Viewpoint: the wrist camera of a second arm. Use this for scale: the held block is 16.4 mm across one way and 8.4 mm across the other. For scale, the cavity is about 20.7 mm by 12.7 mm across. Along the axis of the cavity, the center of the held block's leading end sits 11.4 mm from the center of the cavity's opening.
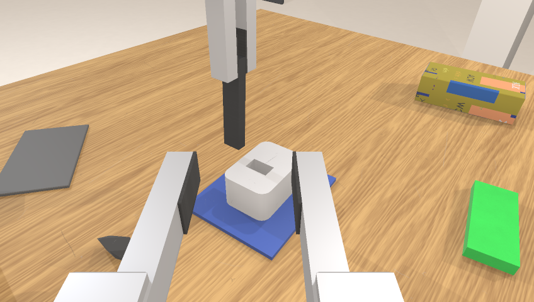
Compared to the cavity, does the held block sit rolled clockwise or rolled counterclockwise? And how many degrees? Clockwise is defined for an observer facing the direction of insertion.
Clockwise, 1.2°

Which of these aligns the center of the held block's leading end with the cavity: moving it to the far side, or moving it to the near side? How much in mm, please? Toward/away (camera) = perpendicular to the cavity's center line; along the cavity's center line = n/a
Near side, 17 mm

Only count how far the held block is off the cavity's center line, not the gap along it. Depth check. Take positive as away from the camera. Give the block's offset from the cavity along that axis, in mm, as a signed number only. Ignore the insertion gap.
+17

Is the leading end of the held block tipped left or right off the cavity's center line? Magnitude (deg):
Left, 1.7°

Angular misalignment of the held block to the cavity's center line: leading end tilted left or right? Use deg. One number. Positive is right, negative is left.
-1.7

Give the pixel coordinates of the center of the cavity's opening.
(259, 166)

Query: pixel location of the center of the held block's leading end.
(234, 144)

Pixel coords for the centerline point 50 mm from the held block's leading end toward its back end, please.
(234, 92)

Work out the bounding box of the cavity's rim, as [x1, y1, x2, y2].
[245, 158, 274, 175]

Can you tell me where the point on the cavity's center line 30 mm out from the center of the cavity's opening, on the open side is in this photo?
(259, 137)

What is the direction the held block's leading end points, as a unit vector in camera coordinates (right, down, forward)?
[-0.05, 0.82, 0.57]

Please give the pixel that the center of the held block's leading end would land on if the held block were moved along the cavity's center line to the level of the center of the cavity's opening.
(234, 155)
